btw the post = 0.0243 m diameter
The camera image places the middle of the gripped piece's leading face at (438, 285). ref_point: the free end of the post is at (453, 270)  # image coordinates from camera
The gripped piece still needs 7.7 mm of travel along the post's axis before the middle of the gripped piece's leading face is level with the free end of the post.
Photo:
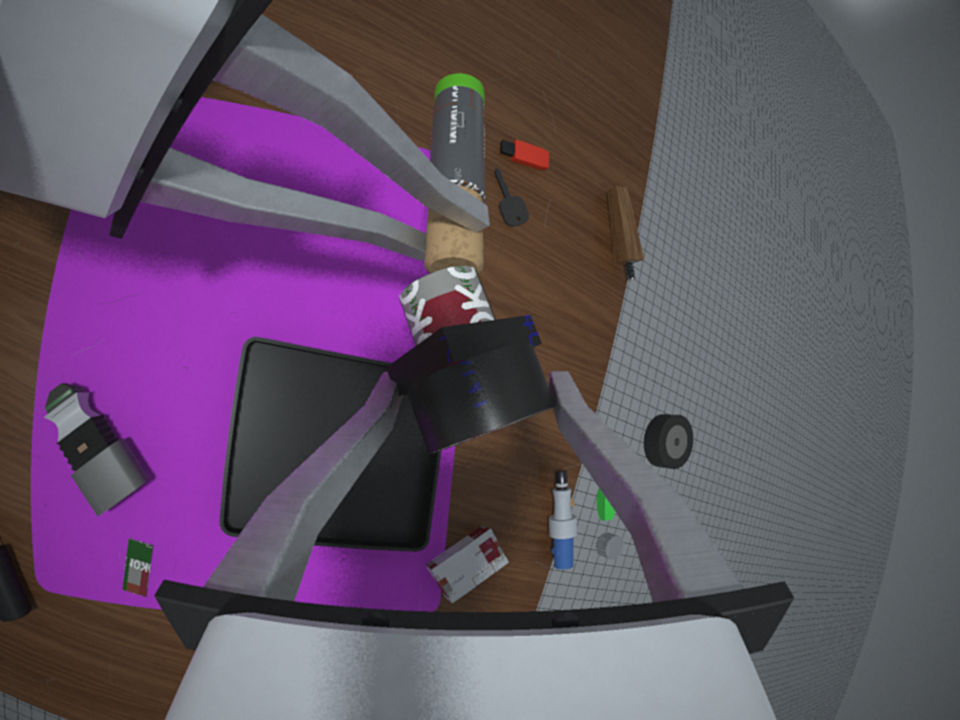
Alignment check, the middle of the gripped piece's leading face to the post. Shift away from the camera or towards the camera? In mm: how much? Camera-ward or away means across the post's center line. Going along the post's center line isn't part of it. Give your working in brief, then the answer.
Leading end at (438, 285), post at (453, 270)
Gap along the axis ≈ 7.7 mm
Pushed straight on, it lands at (438, 269)
Its miss has a component of 0.8 px towards the camera
Scale that way ≈ 1.24 px/mm
Offset = 0.8 / 1.24 = 0.6 mm
Answer: Away, 0.6 mm
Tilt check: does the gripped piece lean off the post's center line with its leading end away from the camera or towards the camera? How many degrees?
Towards, 9°
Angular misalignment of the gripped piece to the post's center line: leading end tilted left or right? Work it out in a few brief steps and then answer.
Leading end at (438, 285)
50 mm back along its center line: (482, 402)
If it were straight, that would be at (434, 406)
The difference has a component of 48.6 px right
At about 2.67 px/mm, that's 48.6 / 2.67 = 18.2 mm
Its rear end leans asin(18.2 / 50) = 21° that way, so its leading end points left
Answer: Left
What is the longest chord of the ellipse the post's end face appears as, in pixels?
49 px
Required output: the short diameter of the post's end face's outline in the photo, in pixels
25 px
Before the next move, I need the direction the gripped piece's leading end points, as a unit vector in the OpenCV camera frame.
[-0.35, -0.92, 0.16]
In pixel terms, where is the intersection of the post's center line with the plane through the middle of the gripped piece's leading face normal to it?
(453, 286)
